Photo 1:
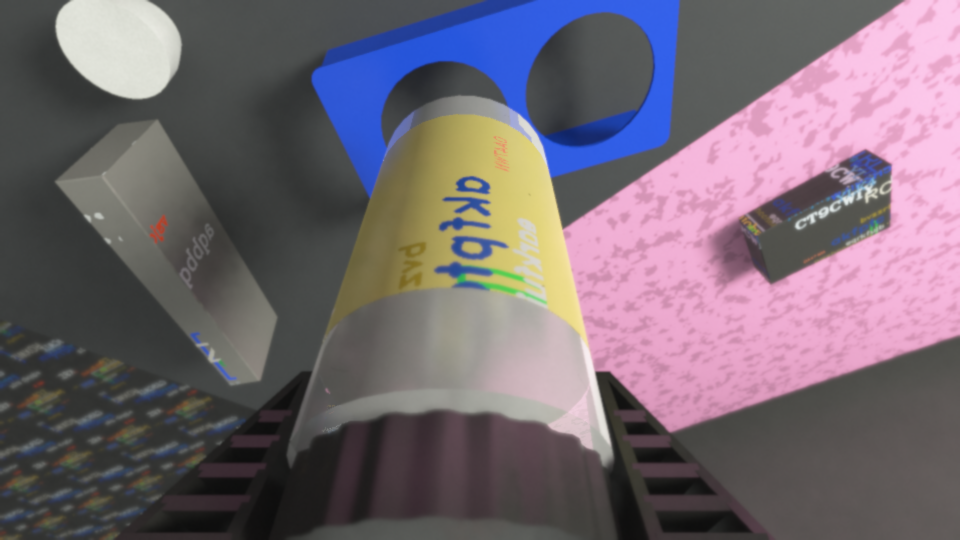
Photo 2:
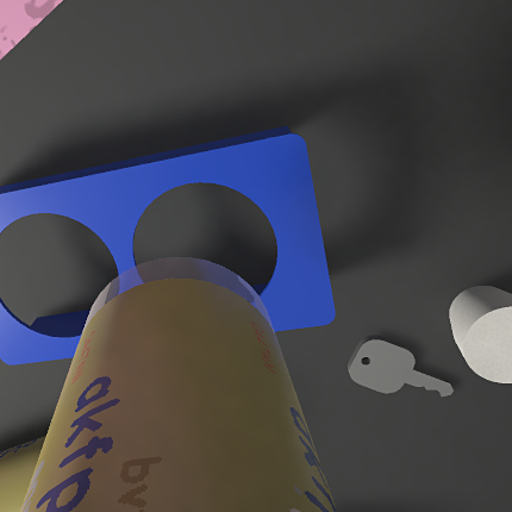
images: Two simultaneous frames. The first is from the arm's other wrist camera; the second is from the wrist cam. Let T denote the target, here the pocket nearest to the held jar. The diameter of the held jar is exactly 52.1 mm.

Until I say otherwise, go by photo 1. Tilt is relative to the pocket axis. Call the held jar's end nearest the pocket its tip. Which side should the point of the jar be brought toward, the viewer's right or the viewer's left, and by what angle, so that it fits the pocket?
The viewer's left, 8°

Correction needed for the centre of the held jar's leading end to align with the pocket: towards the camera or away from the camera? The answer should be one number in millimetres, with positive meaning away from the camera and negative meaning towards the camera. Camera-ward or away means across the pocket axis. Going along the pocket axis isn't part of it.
5.7
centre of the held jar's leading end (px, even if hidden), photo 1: [466, 173]
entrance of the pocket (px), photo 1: [446, 129]
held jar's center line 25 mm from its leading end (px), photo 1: [464, 218]
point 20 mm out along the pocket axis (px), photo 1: [451, 152]
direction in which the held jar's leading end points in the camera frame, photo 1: [0.00, -0.68, 0.73]
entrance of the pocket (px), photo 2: [203, 252]
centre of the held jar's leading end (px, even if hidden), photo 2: [178, 339]
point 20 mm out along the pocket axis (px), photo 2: [197, 277]
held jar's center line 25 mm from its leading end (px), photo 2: [178, 401]
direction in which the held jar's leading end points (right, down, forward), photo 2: [0.00, -0.27, 0.96]
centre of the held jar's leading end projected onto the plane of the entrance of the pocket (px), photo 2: [196, 267]
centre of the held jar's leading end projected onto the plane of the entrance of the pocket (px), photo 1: [452, 114]

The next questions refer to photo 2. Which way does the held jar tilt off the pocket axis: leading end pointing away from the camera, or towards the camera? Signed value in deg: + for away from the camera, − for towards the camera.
2

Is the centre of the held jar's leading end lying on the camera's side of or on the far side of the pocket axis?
far side
